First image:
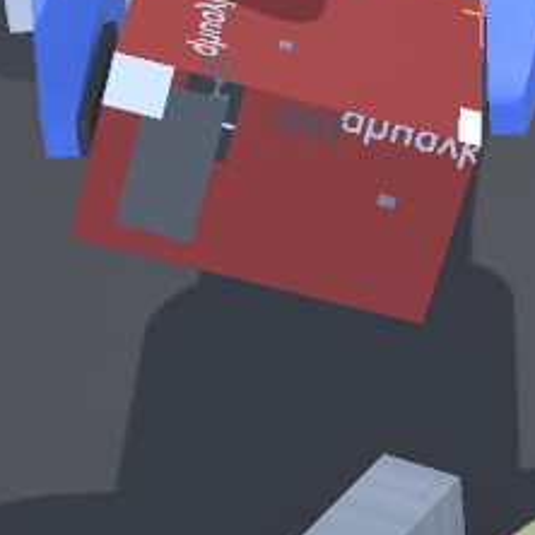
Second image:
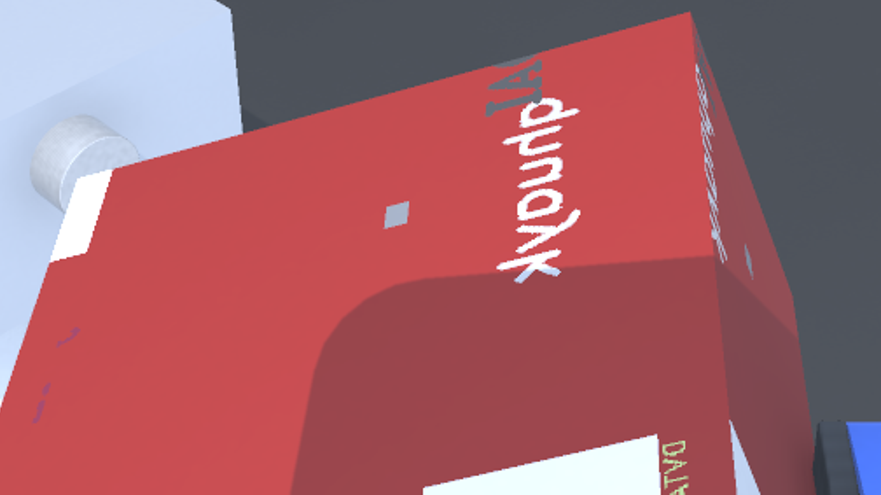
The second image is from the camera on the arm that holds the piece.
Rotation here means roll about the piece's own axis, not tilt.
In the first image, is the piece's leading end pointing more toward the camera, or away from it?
Toward
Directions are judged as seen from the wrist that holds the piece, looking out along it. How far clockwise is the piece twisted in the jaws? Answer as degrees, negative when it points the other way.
-19
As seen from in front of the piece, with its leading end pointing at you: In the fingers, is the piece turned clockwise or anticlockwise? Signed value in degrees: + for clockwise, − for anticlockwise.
19
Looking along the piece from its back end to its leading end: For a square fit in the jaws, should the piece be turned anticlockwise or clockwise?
Clockwise
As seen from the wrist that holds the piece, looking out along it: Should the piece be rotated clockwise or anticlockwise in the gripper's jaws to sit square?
Clockwise
